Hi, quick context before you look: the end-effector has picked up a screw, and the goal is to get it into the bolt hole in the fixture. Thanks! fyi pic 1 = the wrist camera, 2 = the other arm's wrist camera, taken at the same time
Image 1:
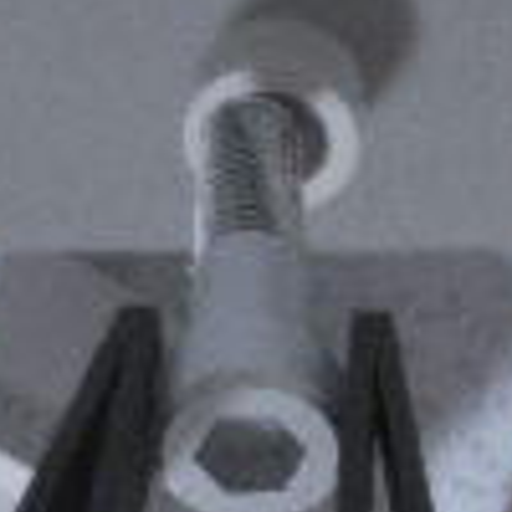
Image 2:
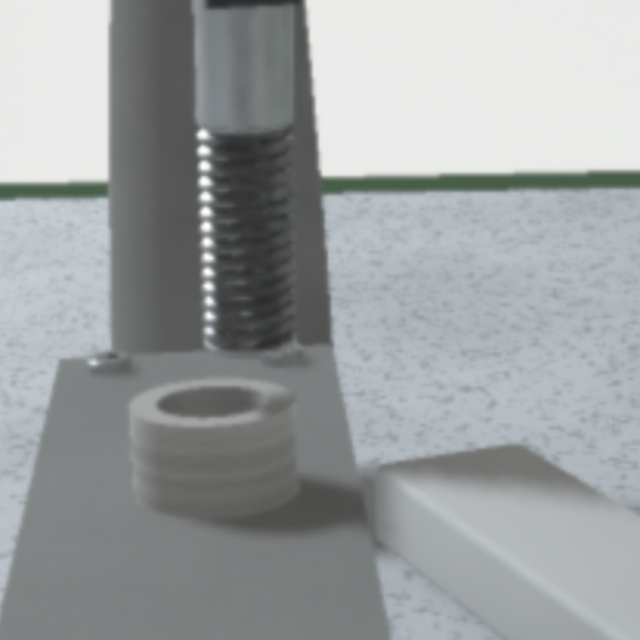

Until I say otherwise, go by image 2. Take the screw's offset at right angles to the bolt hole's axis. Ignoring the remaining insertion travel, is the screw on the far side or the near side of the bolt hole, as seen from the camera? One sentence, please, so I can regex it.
It is on the far side.
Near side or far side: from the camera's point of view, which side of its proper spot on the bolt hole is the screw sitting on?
Far side
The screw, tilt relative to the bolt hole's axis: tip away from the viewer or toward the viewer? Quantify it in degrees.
Away, 5 degrees
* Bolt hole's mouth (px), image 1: [270, 142]
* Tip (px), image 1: [249, 137]
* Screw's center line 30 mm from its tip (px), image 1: [249, 373]
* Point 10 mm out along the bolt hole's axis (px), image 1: [259, 212]
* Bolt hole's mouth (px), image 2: [211, 401]
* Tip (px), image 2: [249, 343]
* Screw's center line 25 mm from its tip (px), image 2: [244, 42]
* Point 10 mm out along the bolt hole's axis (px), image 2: [206, 285]
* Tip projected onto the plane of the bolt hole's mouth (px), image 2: [251, 396]
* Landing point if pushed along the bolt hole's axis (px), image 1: [255, 106]
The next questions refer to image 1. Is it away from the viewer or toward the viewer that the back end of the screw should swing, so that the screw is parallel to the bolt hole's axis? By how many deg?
Away, 2 degrees
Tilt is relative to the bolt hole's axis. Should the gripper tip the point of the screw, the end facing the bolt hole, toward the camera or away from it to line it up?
Toward the camera
